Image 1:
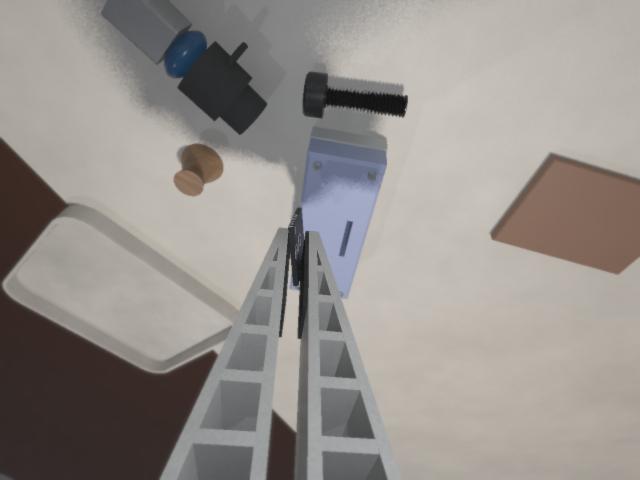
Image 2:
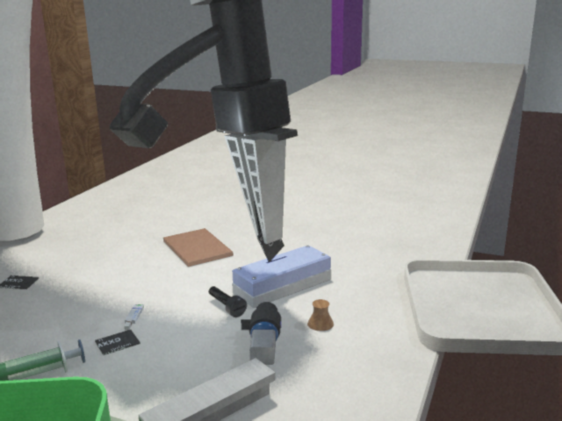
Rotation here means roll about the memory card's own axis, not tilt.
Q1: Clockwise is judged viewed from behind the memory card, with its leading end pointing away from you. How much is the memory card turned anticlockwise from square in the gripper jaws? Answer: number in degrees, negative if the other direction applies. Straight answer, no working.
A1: +11
